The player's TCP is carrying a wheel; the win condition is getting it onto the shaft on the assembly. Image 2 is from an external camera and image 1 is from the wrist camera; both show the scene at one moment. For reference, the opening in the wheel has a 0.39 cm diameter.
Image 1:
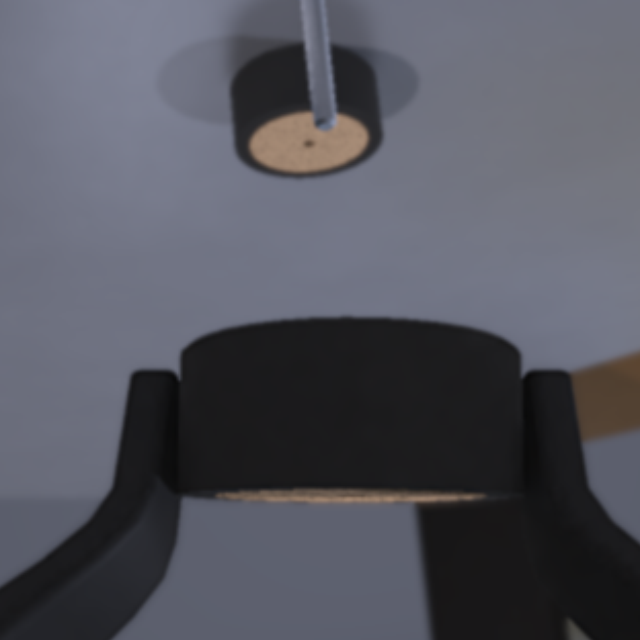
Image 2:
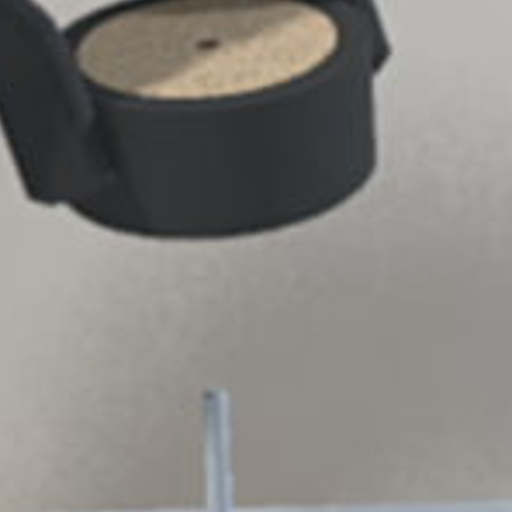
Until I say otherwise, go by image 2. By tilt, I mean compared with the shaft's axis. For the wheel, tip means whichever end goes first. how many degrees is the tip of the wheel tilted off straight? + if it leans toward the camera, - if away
-7°
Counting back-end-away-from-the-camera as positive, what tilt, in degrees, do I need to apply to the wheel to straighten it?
7 degrees
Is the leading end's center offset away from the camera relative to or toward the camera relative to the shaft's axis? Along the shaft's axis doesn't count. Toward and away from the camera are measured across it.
toward
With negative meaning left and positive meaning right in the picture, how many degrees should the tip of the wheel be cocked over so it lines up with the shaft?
-2°
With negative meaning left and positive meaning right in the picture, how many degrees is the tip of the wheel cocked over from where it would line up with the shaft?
2°
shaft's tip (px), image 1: (325, 127)
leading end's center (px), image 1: (350, 355)
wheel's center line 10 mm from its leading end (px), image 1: (350, 429)
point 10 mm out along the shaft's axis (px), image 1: (332, 194)
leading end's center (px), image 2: (216, 173)
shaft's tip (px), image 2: (214, 390)
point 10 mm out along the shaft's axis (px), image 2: (211, 324)
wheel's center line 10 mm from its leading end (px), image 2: (210, 105)
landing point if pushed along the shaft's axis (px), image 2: (225, 394)
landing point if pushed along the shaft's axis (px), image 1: (327, 134)
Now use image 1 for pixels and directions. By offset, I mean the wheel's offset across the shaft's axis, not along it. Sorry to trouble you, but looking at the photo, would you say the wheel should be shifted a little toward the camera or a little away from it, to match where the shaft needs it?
toward
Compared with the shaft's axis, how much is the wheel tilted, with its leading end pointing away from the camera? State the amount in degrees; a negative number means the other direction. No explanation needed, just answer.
-4
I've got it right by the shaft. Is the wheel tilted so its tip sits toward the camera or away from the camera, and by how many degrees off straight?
Tip toward the camera, 4°
